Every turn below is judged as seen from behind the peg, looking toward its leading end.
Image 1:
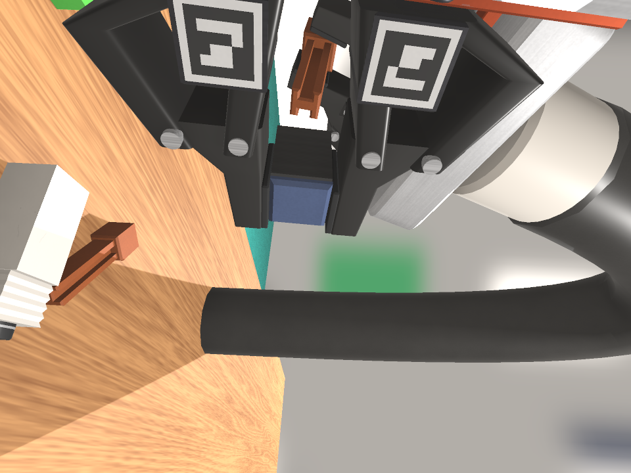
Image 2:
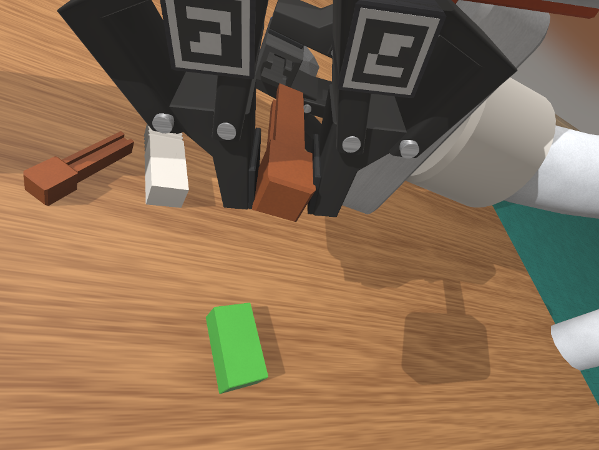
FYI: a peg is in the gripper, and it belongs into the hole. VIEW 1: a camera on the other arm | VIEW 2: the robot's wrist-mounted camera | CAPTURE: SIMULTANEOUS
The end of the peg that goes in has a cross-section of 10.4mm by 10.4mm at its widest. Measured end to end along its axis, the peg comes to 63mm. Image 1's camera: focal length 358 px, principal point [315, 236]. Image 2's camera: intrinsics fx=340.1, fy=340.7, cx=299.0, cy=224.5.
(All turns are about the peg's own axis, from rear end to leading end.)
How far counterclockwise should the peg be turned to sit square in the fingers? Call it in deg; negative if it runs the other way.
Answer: 16

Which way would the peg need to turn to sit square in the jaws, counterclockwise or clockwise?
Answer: Counterclockwise
